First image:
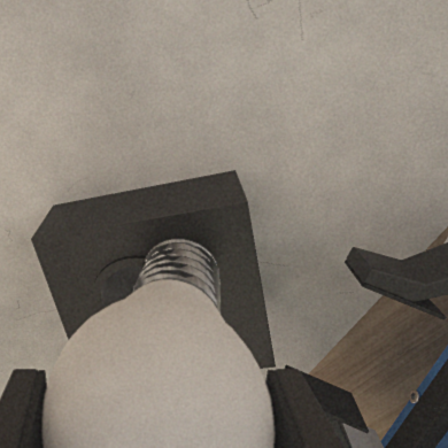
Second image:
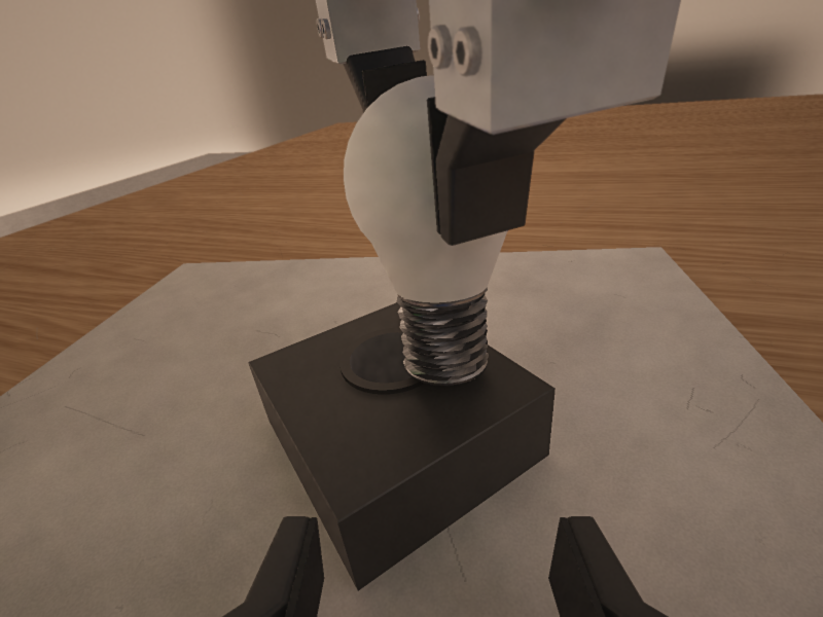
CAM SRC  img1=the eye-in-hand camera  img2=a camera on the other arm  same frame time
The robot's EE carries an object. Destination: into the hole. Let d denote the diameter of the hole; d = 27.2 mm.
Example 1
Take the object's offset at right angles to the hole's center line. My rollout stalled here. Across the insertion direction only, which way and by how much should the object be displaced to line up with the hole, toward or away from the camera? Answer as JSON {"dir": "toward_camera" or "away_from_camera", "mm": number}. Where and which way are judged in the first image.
{"dir": "away_from_camera", "mm": 13.9}

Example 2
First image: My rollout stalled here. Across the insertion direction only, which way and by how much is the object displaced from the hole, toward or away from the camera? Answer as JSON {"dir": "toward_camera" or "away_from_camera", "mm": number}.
{"dir": "toward_camera", "mm": 13.9}

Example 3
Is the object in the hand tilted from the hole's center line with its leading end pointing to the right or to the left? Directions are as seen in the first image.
Right

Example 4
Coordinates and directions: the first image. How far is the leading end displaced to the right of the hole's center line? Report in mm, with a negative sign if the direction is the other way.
+13.5

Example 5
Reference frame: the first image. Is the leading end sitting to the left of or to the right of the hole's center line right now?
Right

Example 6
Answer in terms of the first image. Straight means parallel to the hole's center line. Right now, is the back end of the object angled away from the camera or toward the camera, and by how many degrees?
Toward the camera, 3 degrees
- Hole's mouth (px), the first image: (139, 299)
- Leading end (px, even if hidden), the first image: (180, 271)
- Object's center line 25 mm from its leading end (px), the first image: (172, 319)
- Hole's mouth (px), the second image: (391, 355)
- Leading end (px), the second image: (445, 364)
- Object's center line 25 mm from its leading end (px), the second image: (441, 287)
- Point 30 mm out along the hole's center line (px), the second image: (378, 272)
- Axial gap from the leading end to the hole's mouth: 1.5 mm
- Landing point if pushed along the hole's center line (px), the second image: (446, 368)
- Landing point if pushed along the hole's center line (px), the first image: (180, 268)

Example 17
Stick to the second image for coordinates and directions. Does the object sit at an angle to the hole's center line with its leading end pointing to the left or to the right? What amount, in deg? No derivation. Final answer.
1 deg left
